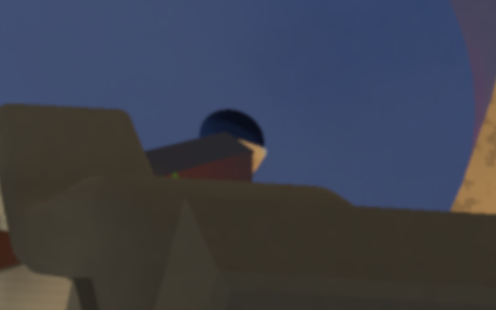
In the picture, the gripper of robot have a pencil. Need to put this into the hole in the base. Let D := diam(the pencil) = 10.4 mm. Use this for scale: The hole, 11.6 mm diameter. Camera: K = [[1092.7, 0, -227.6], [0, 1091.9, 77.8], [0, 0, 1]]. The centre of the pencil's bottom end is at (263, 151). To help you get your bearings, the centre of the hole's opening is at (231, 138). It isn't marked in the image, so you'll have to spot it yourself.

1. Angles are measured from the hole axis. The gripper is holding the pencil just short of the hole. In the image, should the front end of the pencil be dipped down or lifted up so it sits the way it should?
up
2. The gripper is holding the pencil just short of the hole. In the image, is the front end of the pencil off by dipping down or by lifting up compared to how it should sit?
down
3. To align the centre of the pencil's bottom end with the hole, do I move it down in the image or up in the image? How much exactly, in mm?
Down, 3 mm
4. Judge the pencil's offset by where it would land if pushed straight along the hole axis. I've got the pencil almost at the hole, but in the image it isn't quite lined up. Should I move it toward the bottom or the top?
bottom
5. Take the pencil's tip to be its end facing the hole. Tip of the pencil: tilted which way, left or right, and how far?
8° to the right
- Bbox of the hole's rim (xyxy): [199, 109, 264, 167]
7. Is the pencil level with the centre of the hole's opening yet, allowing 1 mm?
No
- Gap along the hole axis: 9 mm
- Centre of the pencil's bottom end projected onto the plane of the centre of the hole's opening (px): (277, 133)
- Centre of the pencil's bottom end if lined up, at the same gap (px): (216, 155)
